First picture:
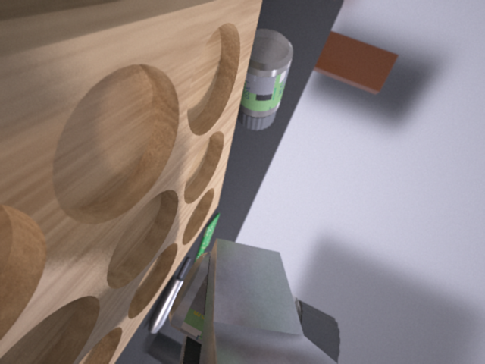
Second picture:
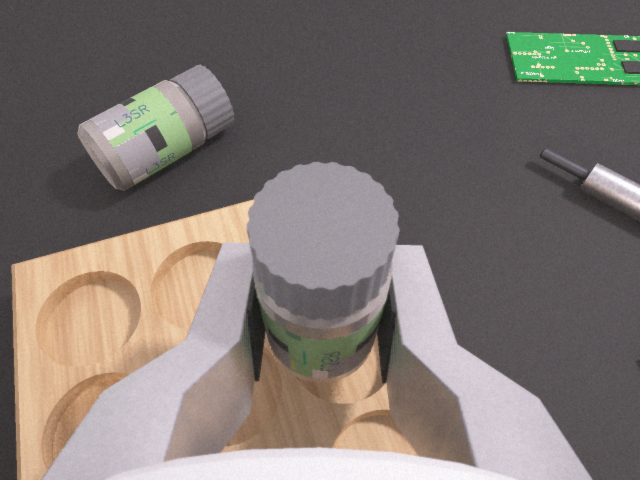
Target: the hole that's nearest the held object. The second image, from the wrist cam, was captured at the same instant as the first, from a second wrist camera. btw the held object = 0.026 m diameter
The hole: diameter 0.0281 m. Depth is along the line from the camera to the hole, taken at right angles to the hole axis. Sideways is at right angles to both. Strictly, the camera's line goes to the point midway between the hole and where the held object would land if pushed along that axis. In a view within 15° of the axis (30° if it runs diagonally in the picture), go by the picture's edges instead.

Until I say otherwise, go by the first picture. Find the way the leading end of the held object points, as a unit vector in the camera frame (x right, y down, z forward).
[-0.90, -0.42, 0.13]

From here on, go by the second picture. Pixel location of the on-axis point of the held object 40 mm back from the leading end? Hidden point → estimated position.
[322, 249]

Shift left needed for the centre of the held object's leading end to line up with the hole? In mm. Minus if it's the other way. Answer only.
-6

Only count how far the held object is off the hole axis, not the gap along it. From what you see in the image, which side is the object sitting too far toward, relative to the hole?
The left

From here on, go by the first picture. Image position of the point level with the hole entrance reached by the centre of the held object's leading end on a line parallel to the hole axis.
[158, 268]

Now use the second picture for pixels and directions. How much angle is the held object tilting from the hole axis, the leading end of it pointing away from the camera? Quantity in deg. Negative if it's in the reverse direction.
0

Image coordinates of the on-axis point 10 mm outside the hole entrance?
[343, 335]

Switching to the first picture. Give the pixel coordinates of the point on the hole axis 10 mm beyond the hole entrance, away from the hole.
[179, 291]

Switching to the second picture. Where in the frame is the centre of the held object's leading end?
[321, 332]

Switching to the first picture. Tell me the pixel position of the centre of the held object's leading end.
[187, 283]

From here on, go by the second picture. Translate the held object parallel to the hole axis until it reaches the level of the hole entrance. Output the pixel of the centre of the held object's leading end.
[321, 348]

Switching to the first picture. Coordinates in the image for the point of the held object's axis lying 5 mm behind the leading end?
[200, 290]

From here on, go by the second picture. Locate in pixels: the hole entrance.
[342, 349]

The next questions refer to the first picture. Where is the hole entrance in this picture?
[155, 278]

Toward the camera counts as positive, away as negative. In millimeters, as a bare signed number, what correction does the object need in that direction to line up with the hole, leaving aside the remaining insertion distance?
-4

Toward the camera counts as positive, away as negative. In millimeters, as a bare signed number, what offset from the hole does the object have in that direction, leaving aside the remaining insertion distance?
4
